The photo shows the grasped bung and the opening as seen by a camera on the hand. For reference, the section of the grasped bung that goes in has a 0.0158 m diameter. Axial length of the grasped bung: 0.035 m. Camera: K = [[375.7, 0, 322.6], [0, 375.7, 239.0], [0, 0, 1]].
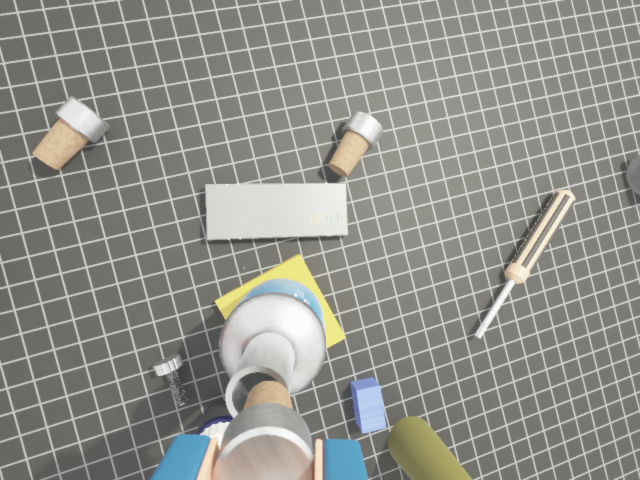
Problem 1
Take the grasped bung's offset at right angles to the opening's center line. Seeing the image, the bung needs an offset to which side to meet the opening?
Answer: The left
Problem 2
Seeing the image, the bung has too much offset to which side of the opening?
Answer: The right
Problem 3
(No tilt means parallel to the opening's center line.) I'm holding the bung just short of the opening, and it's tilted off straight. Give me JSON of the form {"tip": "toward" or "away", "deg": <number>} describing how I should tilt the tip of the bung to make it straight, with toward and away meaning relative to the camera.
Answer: {"tip": "toward", "deg": 2.1}
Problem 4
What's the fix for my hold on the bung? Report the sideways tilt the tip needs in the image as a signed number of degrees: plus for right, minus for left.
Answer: 4.9°
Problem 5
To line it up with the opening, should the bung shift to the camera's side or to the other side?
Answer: the other side
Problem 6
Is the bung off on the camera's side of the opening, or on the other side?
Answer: the camera's side
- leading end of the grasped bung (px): [268, 402]
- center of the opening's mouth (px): [257, 397]
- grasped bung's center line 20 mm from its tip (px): [266, 439]
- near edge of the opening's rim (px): [263, 372]
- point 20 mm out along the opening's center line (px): [246, 432]
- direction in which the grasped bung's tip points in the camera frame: [-0.12, -0.04, 0.99]
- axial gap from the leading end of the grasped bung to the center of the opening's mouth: 7.0 mm
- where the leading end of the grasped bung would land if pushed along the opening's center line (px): [271, 391]
